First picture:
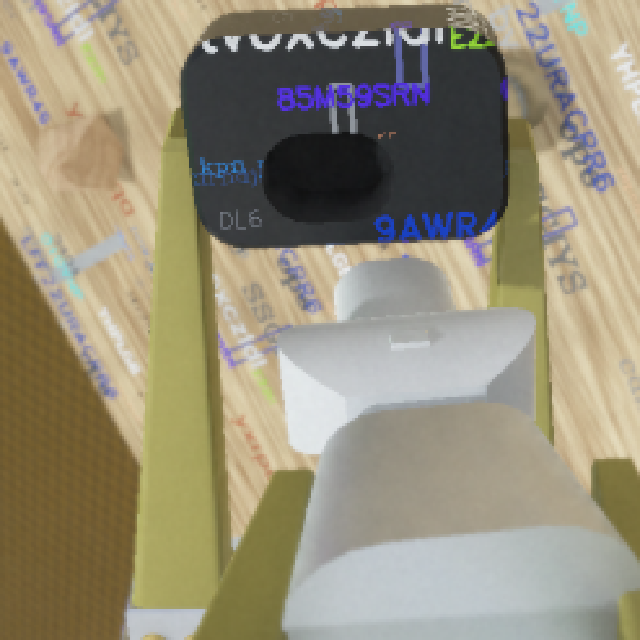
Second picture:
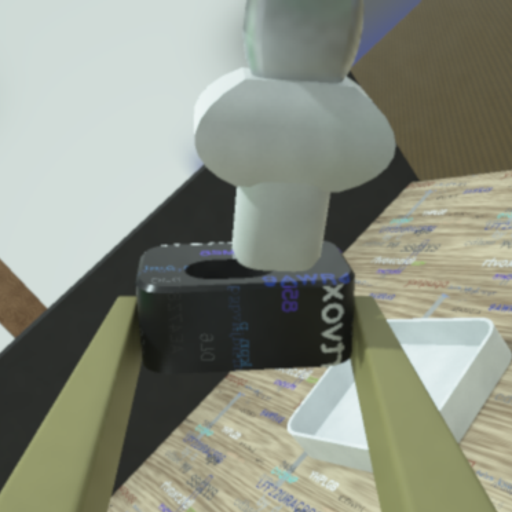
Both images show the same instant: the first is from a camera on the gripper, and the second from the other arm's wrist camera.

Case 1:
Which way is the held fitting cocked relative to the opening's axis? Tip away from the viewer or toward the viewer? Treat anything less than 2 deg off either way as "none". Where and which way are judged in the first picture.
toward
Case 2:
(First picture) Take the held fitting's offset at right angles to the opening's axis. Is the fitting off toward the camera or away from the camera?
away from the camera
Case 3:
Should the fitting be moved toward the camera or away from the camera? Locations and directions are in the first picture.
toward the camera
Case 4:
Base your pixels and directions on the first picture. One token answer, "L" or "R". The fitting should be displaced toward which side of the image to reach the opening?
L
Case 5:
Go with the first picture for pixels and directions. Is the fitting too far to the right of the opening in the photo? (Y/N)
Y
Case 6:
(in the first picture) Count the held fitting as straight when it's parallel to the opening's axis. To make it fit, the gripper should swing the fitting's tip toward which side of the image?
Right
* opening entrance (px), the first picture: (328, 178)
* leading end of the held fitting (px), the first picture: (391, 287)
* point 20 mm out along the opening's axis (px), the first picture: (322, 222)
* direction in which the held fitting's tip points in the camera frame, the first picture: [-0.15, -0.61, 0.78]
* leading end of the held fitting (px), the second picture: (275, 259)
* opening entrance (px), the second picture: (229, 268)
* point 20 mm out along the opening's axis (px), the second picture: (227, 174)
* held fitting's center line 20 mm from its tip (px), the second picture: (287, 157)
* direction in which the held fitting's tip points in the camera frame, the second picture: [-0.08, 0.85, 0.52]
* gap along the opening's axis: 6.5 mm
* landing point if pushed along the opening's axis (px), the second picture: (275, 291)
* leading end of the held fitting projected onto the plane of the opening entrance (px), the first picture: (391, 272)
